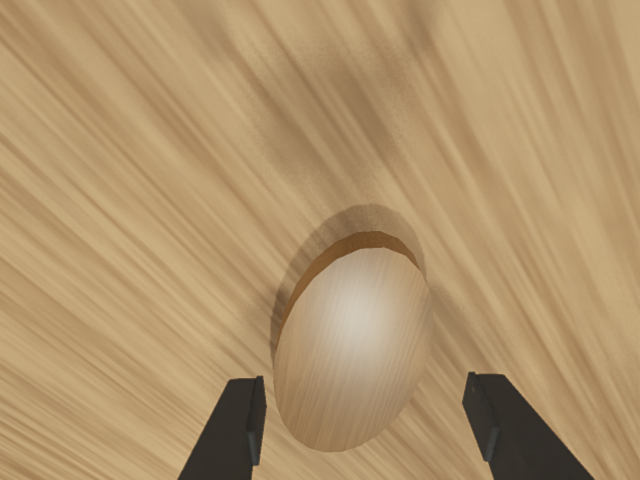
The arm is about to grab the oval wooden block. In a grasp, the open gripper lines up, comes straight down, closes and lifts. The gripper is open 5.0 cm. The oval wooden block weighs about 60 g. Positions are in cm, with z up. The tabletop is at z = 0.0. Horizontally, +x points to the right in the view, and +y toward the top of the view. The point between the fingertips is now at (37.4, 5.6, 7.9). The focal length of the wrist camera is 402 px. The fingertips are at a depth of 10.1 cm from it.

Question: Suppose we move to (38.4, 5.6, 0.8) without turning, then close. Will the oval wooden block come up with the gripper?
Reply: No.

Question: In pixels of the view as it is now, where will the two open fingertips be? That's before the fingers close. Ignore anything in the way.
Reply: (309, 250) and (432, 247)

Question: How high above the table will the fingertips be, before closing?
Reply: 0.8 cm

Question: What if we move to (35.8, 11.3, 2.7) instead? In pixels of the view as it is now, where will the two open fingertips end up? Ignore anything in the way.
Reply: (216, 115) and (384, 111)

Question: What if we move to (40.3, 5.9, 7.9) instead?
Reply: (380, 382) and (582, 378)

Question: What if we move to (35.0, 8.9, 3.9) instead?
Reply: (192, 206) and (359, 202)

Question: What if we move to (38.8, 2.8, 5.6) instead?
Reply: (319, 393) and (469, 391)
